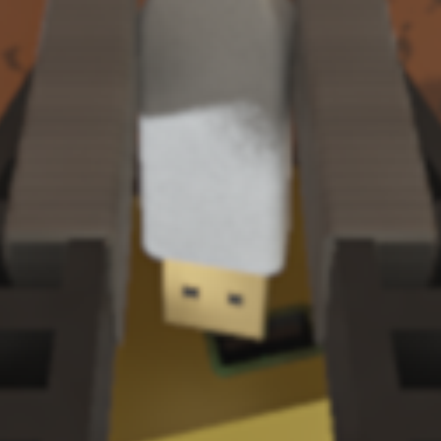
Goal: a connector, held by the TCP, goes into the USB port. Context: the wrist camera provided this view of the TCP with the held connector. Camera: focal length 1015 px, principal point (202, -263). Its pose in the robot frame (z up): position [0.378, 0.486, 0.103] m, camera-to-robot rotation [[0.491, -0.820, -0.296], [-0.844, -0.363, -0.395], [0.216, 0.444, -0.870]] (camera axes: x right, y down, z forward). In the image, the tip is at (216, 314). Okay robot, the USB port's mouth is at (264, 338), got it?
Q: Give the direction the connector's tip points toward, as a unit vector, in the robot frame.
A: [-0.87, -0.49, 0.10]

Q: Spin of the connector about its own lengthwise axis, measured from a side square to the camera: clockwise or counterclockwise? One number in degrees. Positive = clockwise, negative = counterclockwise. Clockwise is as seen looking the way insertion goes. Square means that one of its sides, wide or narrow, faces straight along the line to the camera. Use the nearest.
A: 11

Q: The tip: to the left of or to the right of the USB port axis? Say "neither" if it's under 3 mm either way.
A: left

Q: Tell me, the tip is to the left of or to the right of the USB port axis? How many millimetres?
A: left, 5.9 mm

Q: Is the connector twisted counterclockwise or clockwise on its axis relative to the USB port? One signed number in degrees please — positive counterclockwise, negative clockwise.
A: -24

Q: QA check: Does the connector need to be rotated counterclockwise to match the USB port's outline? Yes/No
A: Yes

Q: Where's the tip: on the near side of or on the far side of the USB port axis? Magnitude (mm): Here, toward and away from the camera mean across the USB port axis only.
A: near side, 1.5 mm

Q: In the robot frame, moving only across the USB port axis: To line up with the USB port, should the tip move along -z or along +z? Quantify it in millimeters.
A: +z, 0.2 mm

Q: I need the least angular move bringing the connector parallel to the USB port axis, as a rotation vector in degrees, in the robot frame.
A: [3, -5, 1]

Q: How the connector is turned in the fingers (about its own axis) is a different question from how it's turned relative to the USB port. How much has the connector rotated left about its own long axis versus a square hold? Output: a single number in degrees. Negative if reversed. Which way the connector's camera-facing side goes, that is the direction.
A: 11

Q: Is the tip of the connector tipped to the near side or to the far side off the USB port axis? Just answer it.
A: near side

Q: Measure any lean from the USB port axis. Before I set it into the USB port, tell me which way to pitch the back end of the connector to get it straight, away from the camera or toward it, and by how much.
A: Toward the camera by 6°

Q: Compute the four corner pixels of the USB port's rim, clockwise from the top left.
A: (211, 330), (306, 309), (318, 347), (220, 369)

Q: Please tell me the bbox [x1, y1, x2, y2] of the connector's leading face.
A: [163, 290, 268, 339]

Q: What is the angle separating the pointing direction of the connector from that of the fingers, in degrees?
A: 98°

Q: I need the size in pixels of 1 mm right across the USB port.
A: 8.1

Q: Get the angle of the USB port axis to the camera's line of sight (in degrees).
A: 32°

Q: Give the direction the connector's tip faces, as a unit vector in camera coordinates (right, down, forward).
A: [0.01, 0.93, 0.37]

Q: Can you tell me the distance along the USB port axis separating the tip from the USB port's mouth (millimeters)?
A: 6.6 mm

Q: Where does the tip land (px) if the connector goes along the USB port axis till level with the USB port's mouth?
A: (216, 348)

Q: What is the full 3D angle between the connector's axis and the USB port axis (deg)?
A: 6°
